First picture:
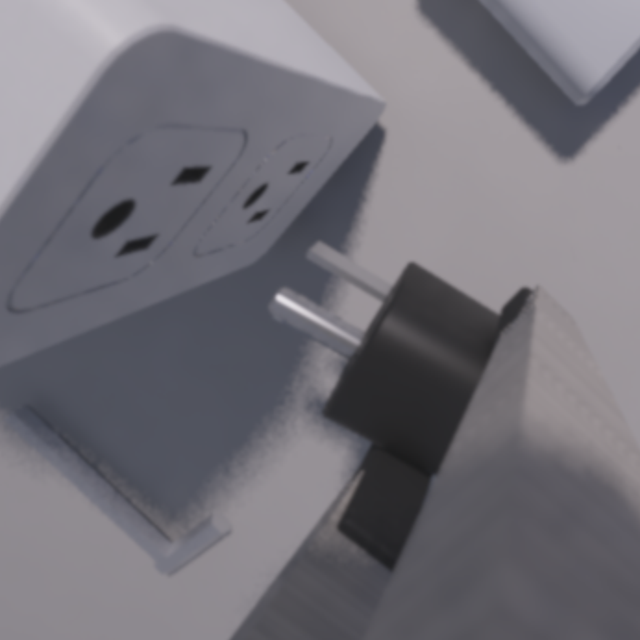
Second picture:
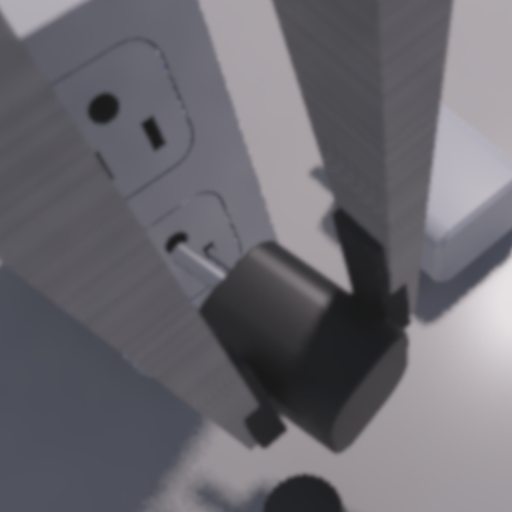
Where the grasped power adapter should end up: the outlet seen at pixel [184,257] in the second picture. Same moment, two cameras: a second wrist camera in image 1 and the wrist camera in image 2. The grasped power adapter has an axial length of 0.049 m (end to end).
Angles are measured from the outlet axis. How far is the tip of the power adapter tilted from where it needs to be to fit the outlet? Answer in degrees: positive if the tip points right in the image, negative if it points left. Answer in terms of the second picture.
-9°

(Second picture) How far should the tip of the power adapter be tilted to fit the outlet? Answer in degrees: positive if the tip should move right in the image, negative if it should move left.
+9°

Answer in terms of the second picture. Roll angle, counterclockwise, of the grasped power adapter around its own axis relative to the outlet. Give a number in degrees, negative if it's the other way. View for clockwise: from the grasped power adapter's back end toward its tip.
3

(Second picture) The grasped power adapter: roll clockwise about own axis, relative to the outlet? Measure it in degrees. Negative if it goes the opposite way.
-3

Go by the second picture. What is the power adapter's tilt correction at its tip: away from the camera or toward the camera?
The tip needs 7° away from the camera.

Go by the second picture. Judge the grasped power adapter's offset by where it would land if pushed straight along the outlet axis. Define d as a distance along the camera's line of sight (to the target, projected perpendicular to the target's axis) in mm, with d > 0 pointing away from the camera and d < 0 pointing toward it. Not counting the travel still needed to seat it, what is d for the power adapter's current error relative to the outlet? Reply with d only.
-18.4

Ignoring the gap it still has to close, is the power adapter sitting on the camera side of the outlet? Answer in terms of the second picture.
Yes
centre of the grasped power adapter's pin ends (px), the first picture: (285, 286)
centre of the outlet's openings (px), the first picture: (268, 193)
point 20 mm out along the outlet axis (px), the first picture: (351, 268)
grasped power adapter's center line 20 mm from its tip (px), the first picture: (391, 347)
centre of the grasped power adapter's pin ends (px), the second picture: (186, 265)
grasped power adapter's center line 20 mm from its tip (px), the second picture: (260, 317)
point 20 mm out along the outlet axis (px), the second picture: (236, 309)
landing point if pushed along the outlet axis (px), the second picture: (142, 221)
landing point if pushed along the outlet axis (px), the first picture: (209, 220)
